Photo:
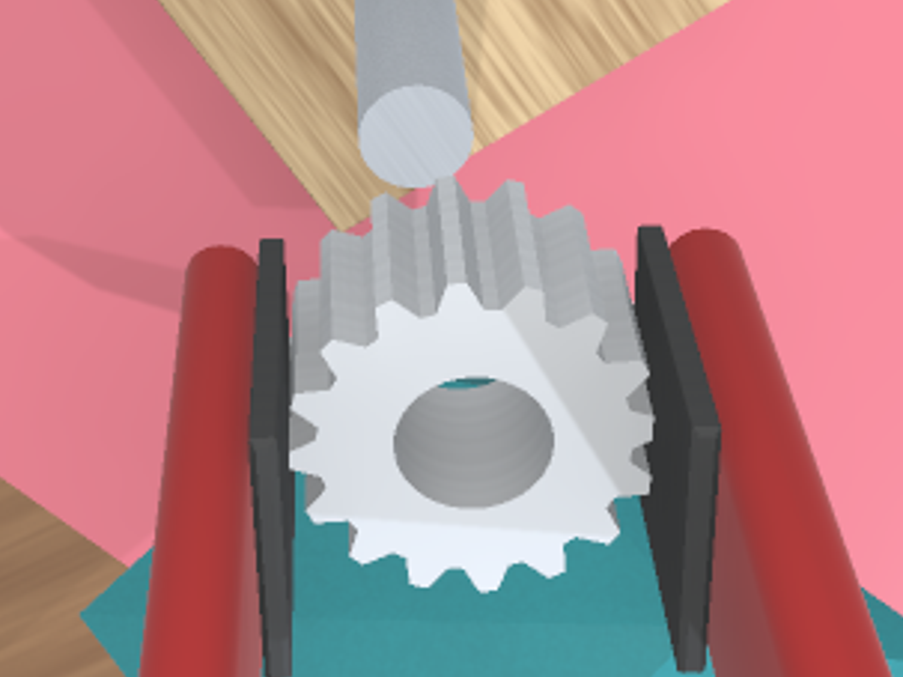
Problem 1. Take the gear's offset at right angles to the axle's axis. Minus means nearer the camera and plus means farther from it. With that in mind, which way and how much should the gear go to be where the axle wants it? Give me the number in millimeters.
-2.2 mm
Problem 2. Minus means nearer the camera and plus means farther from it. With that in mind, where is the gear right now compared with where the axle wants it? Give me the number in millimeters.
+2.2 mm
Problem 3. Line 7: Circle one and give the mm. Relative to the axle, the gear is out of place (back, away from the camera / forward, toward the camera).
Back, away from the camera, 2.2 mm
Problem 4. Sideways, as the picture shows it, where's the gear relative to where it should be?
Too far right
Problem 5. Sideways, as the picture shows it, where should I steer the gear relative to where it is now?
Further left
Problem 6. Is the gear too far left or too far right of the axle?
right
